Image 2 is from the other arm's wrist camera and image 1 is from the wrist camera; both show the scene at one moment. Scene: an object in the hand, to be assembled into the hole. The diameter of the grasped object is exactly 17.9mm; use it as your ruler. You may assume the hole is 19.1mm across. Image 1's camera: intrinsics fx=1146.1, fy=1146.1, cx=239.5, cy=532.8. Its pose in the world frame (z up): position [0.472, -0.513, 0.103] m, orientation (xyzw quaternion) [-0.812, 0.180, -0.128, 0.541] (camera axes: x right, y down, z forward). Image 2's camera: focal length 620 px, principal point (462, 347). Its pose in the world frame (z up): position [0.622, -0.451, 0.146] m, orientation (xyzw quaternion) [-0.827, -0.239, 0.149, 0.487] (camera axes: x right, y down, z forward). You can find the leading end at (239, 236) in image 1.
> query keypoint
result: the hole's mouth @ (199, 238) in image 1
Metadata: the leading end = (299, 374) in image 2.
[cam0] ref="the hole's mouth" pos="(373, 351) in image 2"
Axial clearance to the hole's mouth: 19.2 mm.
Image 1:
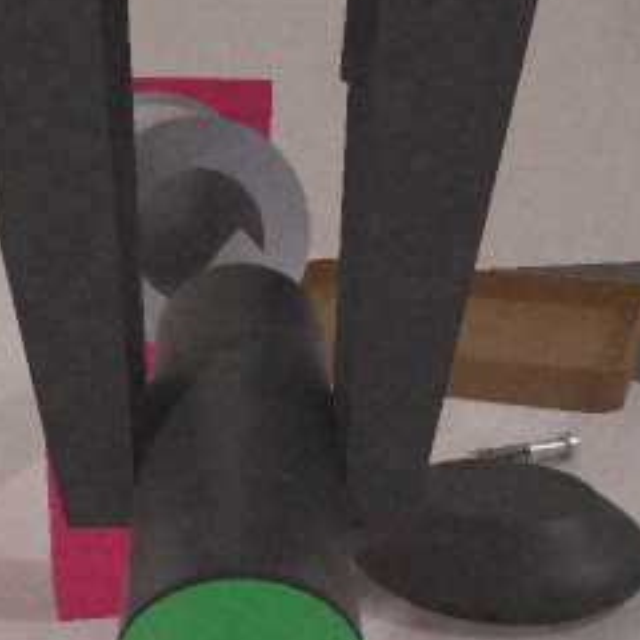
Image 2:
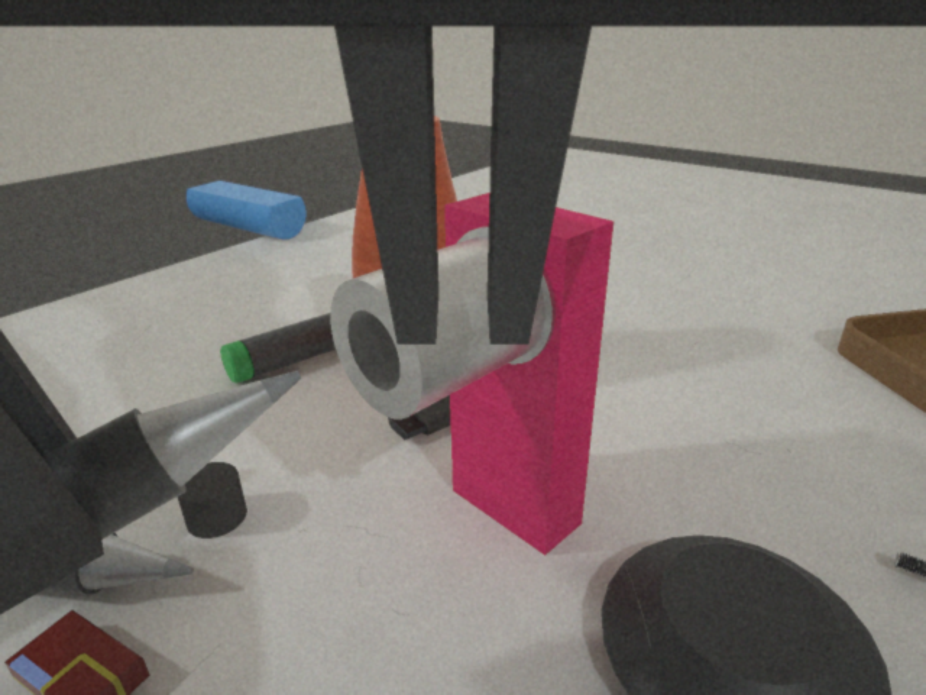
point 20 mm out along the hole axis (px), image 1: (228, 261)
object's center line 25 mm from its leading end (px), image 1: (239, 327)
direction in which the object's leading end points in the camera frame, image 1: [0.00, -0.60, 0.80]
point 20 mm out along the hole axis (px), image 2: (293, 385)
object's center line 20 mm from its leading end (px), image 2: (203, 426)
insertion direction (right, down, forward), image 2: [0.72, -0.34, 0.61]
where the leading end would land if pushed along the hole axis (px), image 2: (376, 342)
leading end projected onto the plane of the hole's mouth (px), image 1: (210, 217)

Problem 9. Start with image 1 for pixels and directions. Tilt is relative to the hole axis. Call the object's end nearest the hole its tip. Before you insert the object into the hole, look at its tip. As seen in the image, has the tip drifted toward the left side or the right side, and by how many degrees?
The right side, 12 degrees

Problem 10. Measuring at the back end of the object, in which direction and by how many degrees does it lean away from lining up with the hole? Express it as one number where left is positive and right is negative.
+12°

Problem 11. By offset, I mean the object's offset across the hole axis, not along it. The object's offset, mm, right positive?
2 mm

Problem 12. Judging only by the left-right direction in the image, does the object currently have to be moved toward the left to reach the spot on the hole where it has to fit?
Yes

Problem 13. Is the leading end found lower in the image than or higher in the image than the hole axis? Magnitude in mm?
3 mm higher

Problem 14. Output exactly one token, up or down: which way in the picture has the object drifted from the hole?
up

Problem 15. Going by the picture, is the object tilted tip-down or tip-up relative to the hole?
tip-up

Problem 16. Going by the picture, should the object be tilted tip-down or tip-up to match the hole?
tip-down
